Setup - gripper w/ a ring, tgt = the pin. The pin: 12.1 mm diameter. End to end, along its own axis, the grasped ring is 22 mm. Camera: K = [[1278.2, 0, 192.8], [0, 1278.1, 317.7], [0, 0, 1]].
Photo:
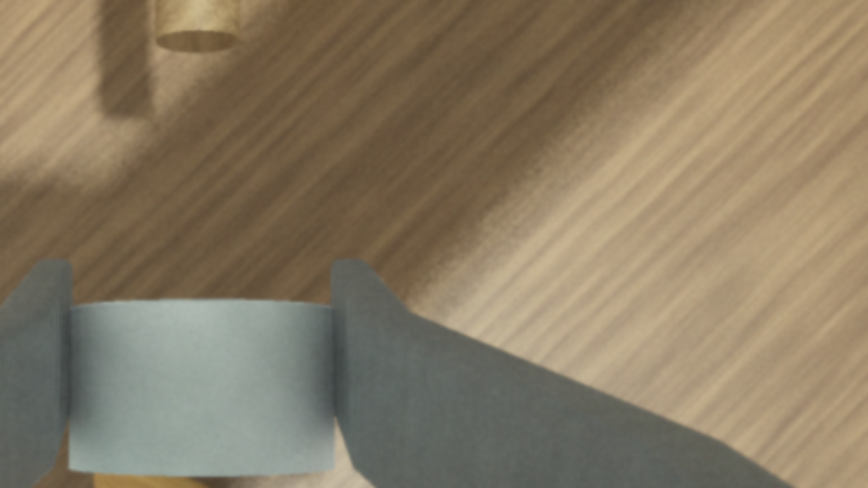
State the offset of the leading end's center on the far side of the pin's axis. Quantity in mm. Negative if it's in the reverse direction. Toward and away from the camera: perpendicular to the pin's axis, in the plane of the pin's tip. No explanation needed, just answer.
-1
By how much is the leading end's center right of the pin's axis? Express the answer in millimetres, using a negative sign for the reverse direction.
0
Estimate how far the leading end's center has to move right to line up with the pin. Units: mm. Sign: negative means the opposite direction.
0
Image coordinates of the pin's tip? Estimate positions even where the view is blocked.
(197, 41)
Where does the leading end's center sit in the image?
(201, 308)
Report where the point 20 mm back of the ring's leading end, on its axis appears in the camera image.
(202, 453)
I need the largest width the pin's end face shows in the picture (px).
85 px
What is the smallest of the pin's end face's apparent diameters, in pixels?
23 px
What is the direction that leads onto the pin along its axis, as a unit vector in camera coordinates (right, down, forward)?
[0.00, -1.00, 0.06]
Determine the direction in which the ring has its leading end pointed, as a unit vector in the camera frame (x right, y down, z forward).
[0.00, -1.00, 0.06]
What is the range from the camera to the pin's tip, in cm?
18.5 cm
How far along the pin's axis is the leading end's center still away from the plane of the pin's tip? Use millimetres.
38 mm
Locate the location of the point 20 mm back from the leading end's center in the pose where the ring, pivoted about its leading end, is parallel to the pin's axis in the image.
(202, 453)
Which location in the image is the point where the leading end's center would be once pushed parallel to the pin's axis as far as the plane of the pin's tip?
(200, 39)
